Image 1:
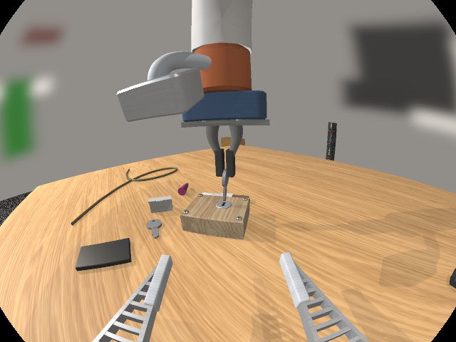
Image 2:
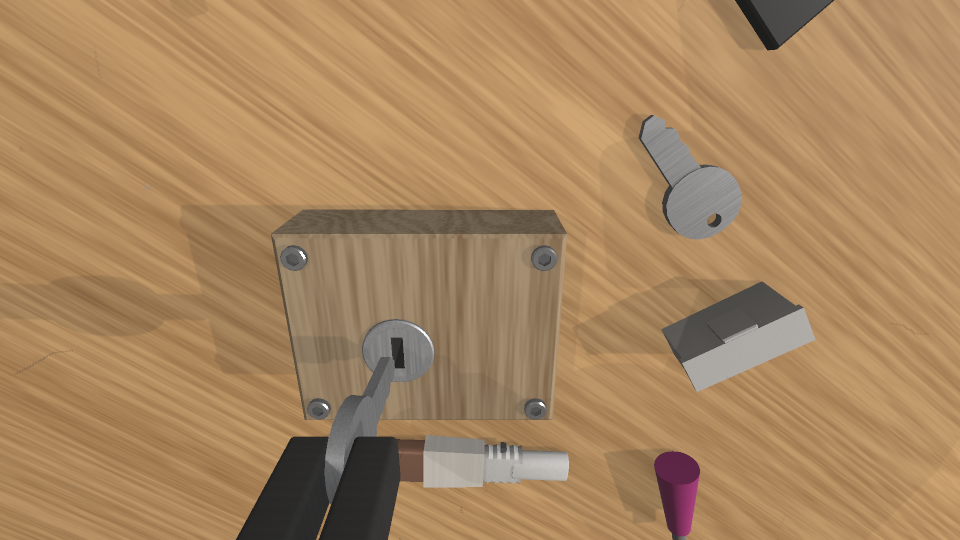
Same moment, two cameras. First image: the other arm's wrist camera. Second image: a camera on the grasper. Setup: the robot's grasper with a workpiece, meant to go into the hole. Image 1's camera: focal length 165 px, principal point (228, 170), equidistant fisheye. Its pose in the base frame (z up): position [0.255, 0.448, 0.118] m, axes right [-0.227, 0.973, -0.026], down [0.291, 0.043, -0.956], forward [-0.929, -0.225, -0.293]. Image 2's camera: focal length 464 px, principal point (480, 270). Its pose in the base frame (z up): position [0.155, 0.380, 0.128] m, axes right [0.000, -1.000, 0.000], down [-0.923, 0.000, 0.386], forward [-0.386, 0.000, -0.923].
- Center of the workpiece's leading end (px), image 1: (224, 200)
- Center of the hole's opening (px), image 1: (223, 204)
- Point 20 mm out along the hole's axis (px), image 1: (223, 188)
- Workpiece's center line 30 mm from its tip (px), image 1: (225, 176)
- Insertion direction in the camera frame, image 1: [0.03, 0.96, 0.29]
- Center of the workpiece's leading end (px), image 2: (390, 364)
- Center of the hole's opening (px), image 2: (397, 353)
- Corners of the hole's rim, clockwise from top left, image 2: (390, 337), (402, 337), (404, 368), (393, 368)
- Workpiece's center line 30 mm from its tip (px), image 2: (351, 454)
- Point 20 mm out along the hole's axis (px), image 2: (383, 402)
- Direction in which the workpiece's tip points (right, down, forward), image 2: [0.07, -0.39, 0.92]
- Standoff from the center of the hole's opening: 4.8 mm
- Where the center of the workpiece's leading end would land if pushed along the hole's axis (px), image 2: (393, 354)
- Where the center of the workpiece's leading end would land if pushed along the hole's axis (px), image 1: (224, 204)

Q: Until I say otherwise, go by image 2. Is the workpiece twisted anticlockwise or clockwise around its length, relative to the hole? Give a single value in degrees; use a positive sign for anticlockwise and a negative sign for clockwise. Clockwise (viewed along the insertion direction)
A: 0

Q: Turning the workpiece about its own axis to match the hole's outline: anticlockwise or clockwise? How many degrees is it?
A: 0 degrees

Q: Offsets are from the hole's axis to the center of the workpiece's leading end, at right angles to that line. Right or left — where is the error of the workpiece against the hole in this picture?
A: Left

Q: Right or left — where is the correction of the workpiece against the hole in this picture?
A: Right

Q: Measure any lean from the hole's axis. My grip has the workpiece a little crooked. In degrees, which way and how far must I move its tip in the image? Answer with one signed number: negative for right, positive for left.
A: 4°

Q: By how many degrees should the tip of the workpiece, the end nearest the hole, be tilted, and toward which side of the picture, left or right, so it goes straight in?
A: 4° to the left

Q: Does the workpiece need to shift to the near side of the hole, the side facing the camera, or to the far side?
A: near

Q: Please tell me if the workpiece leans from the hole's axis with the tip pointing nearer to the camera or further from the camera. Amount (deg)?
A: Nearer, 2 degrees

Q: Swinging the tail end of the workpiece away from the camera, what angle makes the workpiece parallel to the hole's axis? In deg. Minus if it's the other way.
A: -2

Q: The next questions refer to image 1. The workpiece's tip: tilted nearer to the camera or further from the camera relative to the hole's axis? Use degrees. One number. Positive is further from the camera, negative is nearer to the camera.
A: 1

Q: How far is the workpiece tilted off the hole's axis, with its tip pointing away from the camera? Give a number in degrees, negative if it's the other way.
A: 1
